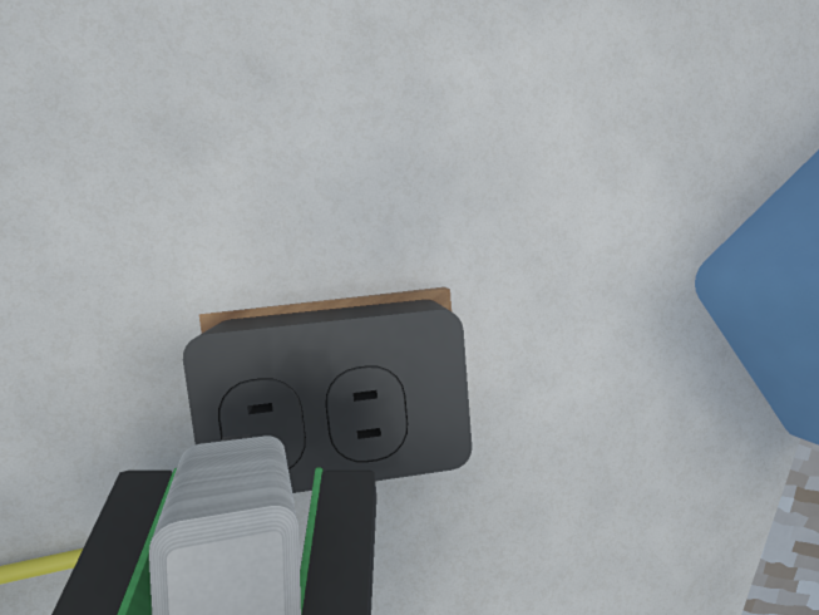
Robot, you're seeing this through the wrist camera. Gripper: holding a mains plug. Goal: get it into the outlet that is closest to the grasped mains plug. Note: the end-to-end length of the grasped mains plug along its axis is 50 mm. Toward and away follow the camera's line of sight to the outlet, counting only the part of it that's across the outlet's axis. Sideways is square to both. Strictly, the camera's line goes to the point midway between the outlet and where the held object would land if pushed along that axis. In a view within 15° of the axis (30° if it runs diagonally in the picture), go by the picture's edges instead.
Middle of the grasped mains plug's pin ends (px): (237, 462)
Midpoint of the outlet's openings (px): (262, 428)
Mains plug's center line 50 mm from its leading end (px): (228, 604)
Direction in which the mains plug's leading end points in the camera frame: [-0.32, -0.08, 0.95]
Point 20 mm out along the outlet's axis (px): (249, 456)
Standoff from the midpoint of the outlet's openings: 32.4 mm
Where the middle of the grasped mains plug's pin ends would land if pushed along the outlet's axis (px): (261, 415)

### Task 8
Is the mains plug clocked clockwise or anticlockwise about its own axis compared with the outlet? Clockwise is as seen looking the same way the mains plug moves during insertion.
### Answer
Clockwise

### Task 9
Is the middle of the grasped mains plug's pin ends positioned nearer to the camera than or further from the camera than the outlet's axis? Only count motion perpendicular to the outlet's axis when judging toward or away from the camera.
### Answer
Nearer

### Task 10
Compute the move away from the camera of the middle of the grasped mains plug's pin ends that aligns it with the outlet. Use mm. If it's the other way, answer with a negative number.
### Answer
3.5

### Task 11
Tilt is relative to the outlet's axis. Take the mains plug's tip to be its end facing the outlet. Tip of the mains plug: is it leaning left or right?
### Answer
Left.

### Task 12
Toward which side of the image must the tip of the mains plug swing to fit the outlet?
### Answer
Right

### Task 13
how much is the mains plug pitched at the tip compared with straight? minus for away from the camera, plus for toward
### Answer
-7°

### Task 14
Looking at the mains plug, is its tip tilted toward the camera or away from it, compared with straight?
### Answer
away
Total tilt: 11 deg
